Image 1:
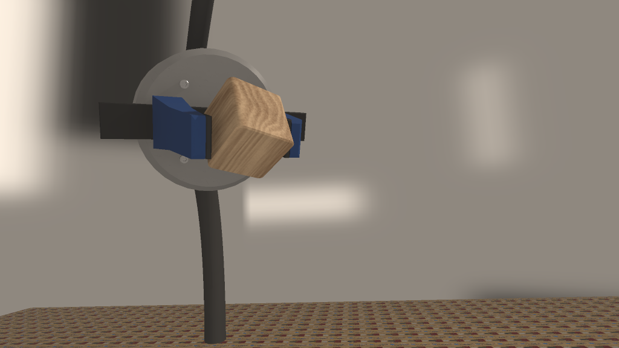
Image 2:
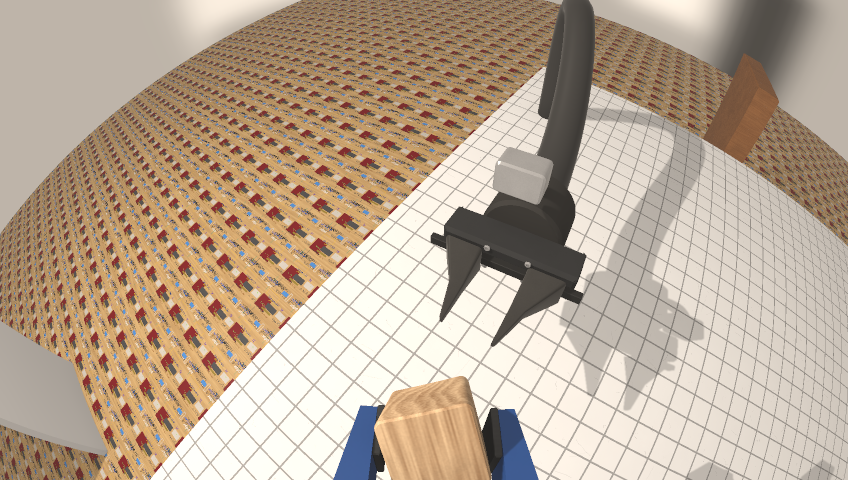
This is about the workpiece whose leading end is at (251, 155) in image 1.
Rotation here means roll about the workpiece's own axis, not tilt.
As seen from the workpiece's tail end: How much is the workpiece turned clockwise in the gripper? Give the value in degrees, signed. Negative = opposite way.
-17.2

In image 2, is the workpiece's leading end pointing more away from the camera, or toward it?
Away
